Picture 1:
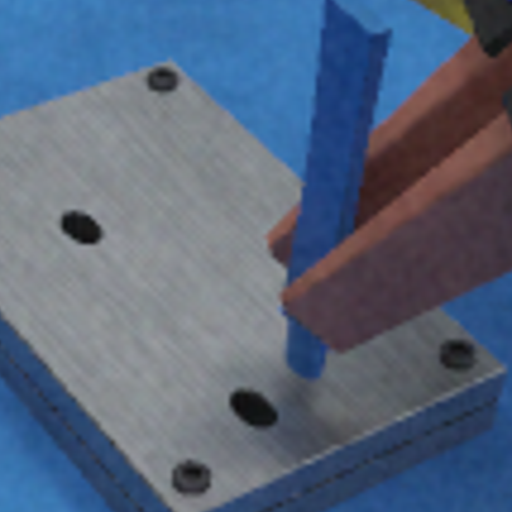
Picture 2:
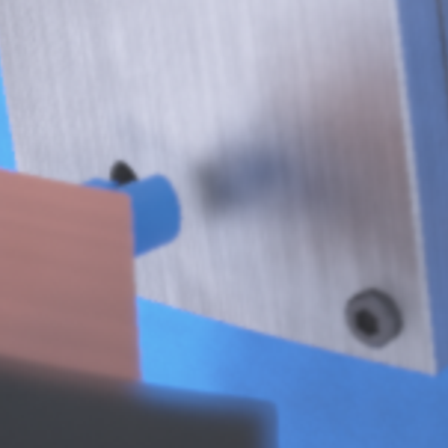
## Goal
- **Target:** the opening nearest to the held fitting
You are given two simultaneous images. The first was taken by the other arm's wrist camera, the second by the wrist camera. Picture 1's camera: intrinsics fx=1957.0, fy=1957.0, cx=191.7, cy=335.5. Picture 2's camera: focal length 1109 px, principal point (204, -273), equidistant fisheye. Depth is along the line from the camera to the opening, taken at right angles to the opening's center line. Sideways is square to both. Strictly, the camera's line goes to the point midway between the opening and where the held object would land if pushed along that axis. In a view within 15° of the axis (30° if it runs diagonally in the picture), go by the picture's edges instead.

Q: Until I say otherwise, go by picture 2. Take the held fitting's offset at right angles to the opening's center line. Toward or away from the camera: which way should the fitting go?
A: Away from the camera
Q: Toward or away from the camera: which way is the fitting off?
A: Toward the camera
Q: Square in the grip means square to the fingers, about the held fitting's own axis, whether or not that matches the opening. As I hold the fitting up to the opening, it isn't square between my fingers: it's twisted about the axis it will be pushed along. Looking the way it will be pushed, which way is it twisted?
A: Counterclockwise
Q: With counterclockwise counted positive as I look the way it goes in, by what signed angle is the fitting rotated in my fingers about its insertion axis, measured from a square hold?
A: 25°
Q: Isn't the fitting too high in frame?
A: No
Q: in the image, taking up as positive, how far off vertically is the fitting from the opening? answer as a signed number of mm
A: -2.5 mm
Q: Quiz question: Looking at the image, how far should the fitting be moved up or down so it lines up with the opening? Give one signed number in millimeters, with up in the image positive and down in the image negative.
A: +2.5 mm
